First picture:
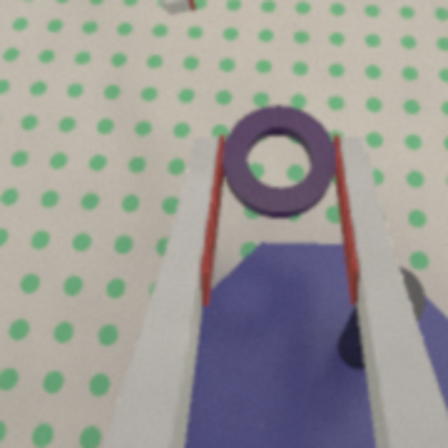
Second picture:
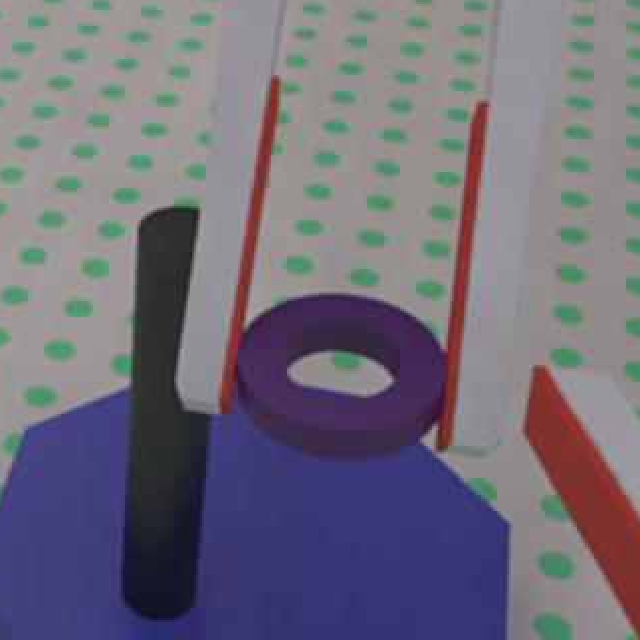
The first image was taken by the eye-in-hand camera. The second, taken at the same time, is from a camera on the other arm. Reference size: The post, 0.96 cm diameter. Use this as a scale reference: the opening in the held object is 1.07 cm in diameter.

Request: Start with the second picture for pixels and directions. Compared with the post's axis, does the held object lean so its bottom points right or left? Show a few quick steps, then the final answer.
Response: Bottom at (338, 390)
10 mm back along its center line: (343, 308)
If it were straight, that would be at (350, 309)
The difference has a component of 7.6 px left
At about 11.42 px/mm, that's 7.6 / 11.42 = 0.7 mm
Its back end leans asin(0.7 / 10) = 4° that way, so its bottom points right
Answer: right
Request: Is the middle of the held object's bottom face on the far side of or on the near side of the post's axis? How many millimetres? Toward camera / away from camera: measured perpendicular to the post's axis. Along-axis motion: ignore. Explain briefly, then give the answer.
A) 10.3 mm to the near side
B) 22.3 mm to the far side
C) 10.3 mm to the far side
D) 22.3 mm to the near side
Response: The second picture: bottom at (338, 390), post at (182, 232)
The first picture: bottom at (278, 165), post at (394, 296)
Let g be the gap along the axis, d the offset away from the second picture's camera, and s the offset to the right in the second picture
s ≈ 16.9 mm
In the second picture it looks -13.7 mm out along the axis: 0.79 g + 0.61 d - 0.04 s = -13.7
In the first picture it looks 4.5 mm out along the axis: 0.24 g - 0.7 d - 0.67 s = 4.5
Solving: g = 0.8 mm, d = -22.3 mm
Answer: D
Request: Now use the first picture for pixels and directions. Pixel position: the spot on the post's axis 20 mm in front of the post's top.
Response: (416, 266)
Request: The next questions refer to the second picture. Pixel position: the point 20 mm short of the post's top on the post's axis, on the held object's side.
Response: (193, 74)
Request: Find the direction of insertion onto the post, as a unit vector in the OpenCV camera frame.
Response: [0.02, 0.82, 0.57]
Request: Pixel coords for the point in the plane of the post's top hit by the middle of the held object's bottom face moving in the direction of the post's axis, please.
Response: (337, 396)
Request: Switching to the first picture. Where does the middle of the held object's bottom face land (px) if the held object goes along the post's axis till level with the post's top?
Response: (278, 166)
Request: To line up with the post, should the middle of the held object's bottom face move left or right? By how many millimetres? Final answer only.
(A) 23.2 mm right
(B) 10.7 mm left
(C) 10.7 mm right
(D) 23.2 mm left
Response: A
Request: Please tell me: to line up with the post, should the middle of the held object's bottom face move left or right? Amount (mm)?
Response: 23.2 mm right
